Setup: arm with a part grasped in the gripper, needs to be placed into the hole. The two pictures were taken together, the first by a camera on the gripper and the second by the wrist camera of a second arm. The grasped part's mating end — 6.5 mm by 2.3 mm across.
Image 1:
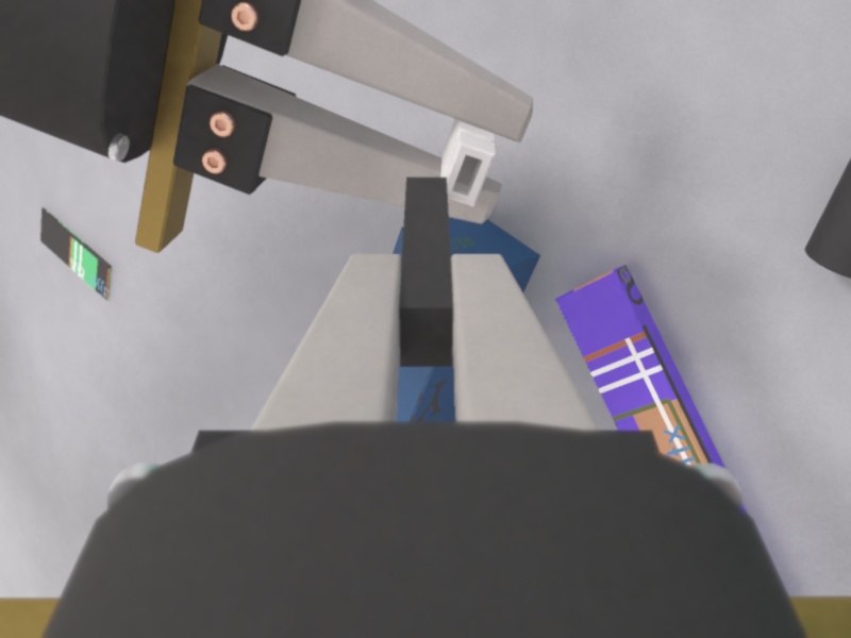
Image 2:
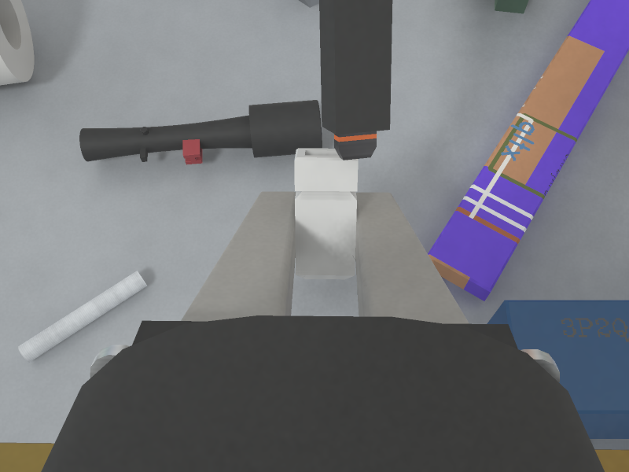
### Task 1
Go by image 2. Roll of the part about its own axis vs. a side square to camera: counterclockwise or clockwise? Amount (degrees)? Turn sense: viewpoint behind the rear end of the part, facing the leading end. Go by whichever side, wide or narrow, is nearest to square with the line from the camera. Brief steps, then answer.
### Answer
Across its leading end, its midline runs from (341, 159) to (368, 156)
Square to the camera, that would run from (340, 157) to (369, 157)
So it's rolled about 21° counterclockwise
Answer: 21 deg counterclockwise

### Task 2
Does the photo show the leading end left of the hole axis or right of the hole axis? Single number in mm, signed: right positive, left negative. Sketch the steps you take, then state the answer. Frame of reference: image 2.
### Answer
Leading end at (355, 157), hole at (326, 152)
Gap along the axis ≈ 0.9 mm
Pushed straight in, it lands at (355, 163)
Its miss has a component of 29.1 px right
Scale that way ≈ 5.86 px/mm
Offset = 29.1 / 5.86 = 5.0 mm
Answer: 5.0

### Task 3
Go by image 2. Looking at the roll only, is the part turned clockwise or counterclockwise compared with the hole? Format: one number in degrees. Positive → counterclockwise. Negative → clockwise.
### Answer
19

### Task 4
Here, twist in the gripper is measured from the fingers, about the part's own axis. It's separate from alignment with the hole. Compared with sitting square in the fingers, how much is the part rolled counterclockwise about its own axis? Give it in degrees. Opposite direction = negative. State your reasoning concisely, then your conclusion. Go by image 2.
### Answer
Across its leading end, its midline runs from (341, 159) to (368, 156)
Square in the fingers, that would run from (341, 159) to (368, 156)
So it's rolled about 0°
Answer: 0

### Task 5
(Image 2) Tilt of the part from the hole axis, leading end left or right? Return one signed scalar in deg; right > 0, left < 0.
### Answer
2

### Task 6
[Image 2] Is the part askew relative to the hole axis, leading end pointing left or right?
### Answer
right

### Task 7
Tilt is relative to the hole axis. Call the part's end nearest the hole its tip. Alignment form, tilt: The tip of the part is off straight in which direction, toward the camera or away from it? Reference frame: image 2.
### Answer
The tip is off straight by 2° toward the camera.

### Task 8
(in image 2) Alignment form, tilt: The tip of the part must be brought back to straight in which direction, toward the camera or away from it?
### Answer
The tip must be brought back 2° away from the camera.

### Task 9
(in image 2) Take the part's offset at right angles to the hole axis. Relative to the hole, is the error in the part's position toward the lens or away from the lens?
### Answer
Toward the lens
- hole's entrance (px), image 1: (467, 175)
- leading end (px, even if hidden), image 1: (426, 190)
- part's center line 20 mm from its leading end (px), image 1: (426, 239)
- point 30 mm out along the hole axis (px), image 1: (467, 254)
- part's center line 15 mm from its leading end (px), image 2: (355, 64)
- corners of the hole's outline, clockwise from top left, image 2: (305, 150), (347, 150), (347, 155), (304, 155)
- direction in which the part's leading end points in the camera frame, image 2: [0.02, 0.93, 0.36]
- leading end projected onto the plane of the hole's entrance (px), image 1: (426, 188)
